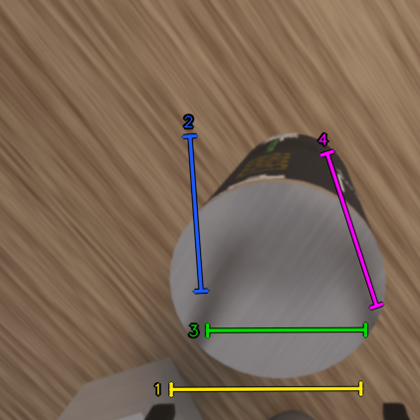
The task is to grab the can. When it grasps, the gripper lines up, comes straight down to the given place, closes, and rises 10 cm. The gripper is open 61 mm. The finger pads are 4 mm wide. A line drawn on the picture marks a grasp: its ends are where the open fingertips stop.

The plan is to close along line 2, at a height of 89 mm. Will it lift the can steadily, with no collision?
No.
